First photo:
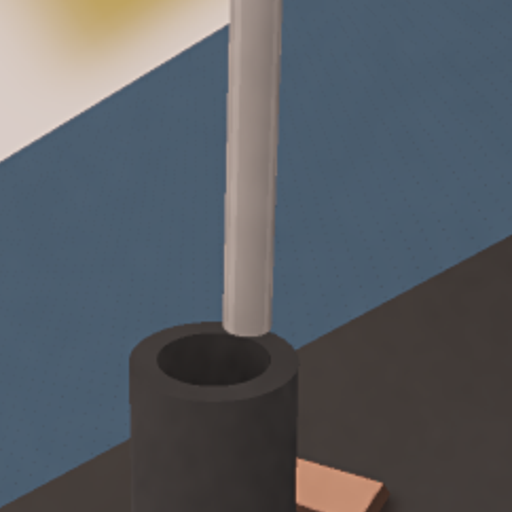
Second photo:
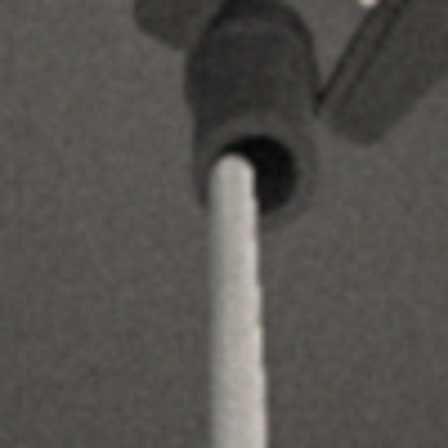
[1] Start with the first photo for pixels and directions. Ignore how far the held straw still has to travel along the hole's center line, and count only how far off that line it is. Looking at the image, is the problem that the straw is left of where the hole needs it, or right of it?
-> It's right of it.
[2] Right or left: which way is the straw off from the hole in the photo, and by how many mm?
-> Right, 2.8 mm
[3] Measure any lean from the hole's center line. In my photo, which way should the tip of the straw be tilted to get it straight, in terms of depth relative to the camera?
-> Toward the camera
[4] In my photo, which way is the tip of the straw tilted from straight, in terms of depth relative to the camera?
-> Away from the camera
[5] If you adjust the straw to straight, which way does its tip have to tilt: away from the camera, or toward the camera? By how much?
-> Toward the camera, 2 degrees
